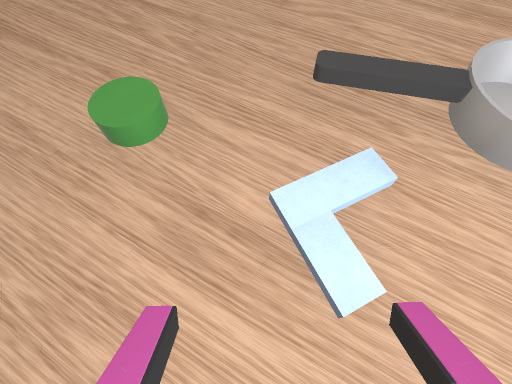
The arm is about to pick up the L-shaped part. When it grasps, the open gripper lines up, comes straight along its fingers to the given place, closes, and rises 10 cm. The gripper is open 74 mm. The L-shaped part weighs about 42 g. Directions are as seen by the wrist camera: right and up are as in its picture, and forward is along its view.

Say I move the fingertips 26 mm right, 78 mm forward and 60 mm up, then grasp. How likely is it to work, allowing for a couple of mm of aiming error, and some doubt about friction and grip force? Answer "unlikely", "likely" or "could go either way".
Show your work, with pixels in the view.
Open fingertips: [255, 165] and [370, 164]
Their height above the table: 31 mm
Way in: clear.
Between the pads: nothing. They close 24 mm short of it.
Answer: unlikely
